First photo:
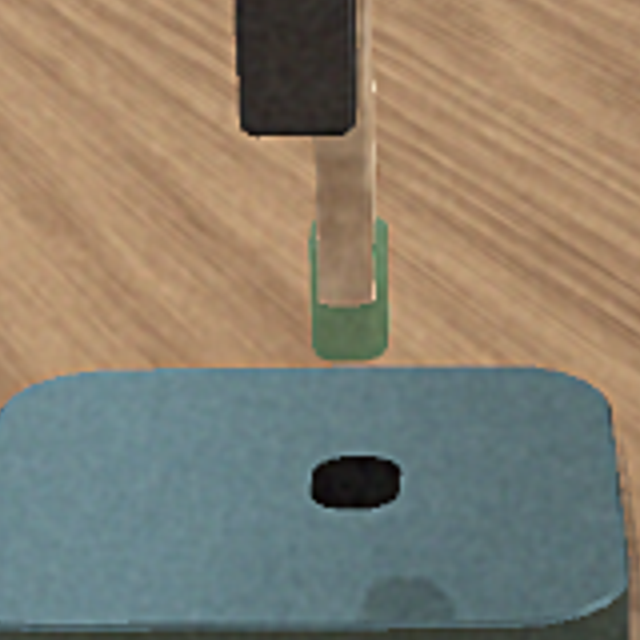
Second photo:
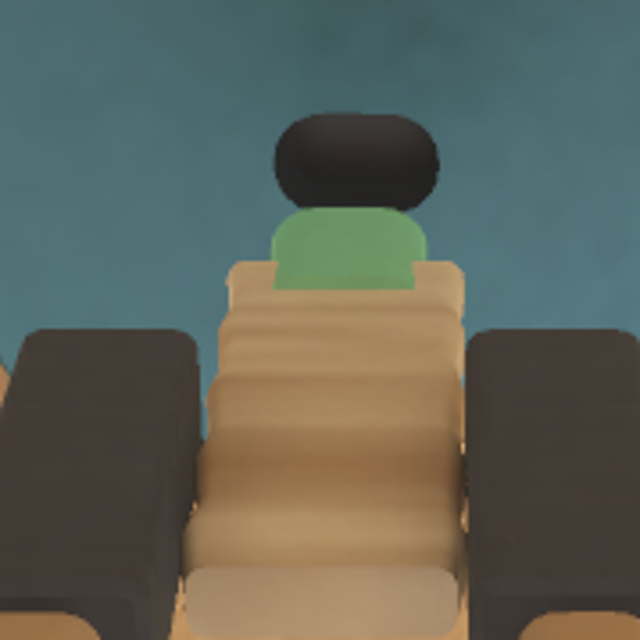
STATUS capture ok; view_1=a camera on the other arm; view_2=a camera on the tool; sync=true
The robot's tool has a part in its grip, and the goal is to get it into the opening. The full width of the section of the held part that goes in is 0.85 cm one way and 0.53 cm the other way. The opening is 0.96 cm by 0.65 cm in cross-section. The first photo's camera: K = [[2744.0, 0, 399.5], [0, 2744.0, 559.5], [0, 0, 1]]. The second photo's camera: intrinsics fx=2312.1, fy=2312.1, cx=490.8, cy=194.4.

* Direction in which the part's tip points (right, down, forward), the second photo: [-0.02, -0.43, 0.90]
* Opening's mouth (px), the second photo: (356, 164)
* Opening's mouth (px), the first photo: (355, 482)
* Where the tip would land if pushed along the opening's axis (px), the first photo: (355, 482)
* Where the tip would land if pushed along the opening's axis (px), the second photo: (356, 164)
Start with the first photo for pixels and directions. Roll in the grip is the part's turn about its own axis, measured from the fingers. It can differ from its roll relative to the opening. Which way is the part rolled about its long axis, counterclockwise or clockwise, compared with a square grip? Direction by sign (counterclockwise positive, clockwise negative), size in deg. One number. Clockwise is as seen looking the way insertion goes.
0
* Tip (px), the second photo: (349, 250)
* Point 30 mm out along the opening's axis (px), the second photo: (334, 435)
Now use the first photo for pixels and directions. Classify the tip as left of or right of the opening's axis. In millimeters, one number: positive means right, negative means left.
0.0
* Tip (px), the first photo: (351, 341)
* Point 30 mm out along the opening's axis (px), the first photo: (343, 79)
